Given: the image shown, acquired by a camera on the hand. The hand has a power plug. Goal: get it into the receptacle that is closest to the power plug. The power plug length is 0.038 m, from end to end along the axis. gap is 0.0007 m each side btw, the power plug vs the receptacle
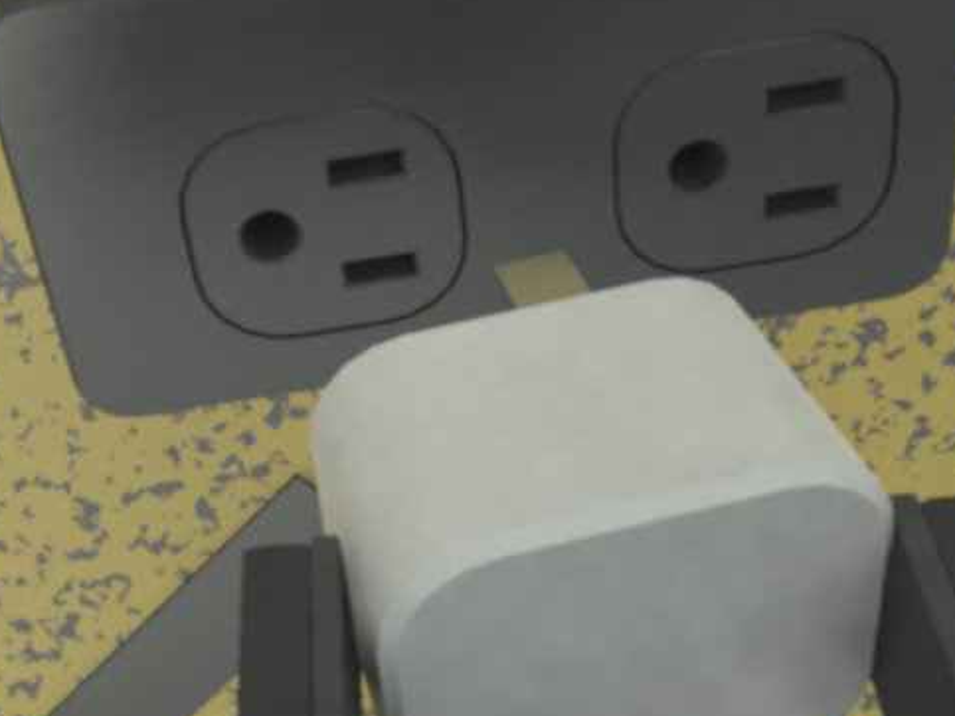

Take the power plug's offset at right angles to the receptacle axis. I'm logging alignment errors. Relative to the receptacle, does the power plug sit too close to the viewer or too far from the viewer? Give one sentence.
It sits too close to the viewer.

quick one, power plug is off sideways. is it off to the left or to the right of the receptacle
to the right

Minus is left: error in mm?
12.0 mm

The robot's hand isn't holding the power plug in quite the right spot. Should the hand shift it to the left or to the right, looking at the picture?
It should shift it to the left.

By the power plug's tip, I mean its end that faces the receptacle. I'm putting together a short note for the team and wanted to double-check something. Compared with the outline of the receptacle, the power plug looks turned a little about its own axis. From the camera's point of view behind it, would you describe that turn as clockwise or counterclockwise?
Clockwise

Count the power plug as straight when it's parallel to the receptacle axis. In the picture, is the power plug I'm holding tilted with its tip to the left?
Yes

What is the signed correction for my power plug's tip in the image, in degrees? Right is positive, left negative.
8°

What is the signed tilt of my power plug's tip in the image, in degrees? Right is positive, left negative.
-8°
